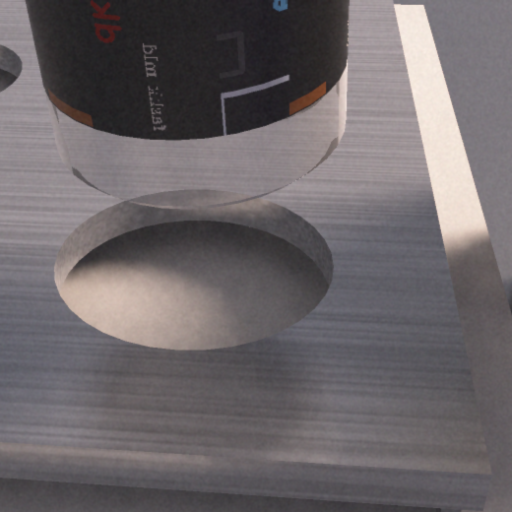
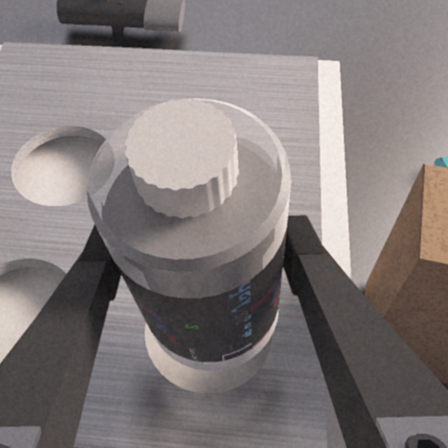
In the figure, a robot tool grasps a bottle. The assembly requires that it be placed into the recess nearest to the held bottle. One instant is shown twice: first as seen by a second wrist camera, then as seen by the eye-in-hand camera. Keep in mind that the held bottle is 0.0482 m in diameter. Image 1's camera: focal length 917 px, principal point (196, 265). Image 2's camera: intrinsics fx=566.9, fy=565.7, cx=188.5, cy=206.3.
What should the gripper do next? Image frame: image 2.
Tilt the bottle's top 4 deg right and 5 deg farther from the camera, pivoting on its leading end. Shift the bottle 2 mm left and 3 mm farther from the camera. Then guide it straight in.
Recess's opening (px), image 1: (193, 259)
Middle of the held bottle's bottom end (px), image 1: (200, 130)
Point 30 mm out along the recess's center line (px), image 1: (190, 114)
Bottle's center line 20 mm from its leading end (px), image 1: (190, 19)
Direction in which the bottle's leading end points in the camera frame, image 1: [0.08, 0.76, 0.64]
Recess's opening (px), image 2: (208, 329)
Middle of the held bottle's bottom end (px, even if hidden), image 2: (212, 306)
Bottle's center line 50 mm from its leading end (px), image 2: (200, 247)
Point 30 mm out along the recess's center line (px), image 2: (207, 297)
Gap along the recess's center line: 28 mm
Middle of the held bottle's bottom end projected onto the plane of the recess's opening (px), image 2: (212, 335)
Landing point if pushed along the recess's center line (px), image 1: (202, 268)
